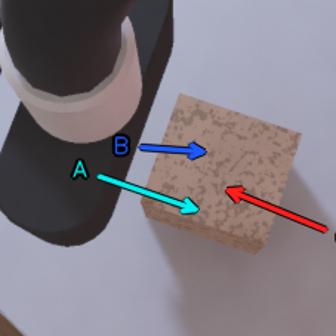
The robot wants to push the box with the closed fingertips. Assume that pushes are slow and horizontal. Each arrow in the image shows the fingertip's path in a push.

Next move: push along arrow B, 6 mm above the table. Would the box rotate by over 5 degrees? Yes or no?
Yes
